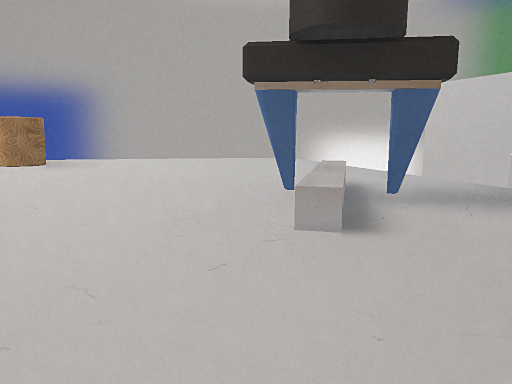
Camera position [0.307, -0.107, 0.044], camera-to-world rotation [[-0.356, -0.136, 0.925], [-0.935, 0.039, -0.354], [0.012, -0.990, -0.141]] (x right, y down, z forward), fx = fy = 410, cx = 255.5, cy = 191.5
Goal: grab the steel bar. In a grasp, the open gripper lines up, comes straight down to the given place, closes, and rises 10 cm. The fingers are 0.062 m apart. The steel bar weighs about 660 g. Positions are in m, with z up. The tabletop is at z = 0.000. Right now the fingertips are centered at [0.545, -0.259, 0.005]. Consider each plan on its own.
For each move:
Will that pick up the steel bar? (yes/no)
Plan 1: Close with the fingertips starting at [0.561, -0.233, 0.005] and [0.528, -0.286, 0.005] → yes
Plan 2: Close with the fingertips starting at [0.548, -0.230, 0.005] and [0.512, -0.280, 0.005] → yes
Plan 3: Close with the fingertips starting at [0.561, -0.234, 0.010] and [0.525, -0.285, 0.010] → yes
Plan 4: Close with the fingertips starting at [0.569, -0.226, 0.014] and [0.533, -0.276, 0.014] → yes
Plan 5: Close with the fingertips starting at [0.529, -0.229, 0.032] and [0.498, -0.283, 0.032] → no
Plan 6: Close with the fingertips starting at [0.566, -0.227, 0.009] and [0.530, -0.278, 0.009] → yes
